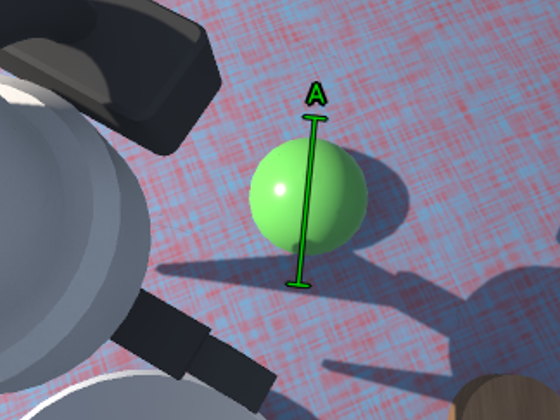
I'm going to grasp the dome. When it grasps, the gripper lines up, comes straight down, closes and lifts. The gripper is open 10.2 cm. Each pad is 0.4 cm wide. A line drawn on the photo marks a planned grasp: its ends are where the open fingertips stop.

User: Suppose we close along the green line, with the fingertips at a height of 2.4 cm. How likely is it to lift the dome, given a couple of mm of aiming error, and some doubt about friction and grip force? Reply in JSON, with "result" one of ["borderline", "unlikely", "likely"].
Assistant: {"result": "unlikely"}
